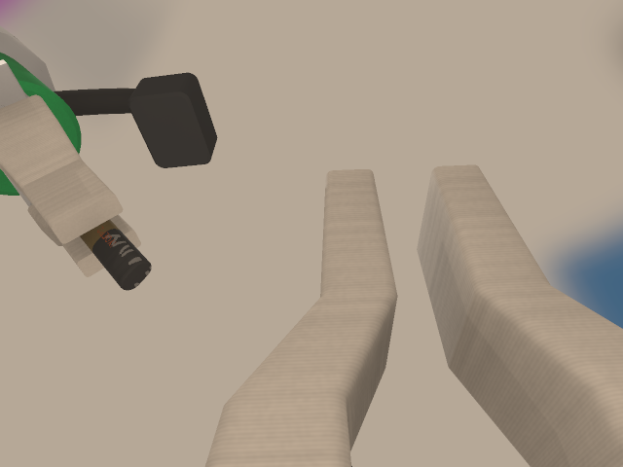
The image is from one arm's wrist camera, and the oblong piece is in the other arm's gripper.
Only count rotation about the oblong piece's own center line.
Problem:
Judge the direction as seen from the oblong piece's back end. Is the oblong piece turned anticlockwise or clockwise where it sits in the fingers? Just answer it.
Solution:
clockwise

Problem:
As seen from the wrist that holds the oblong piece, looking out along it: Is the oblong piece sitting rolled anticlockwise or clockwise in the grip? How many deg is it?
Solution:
22° clockwise

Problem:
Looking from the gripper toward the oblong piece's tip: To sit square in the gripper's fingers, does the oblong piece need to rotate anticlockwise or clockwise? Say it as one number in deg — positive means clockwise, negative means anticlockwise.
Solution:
-22

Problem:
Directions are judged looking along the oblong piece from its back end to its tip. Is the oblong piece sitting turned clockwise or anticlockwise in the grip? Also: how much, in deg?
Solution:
22° clockwise
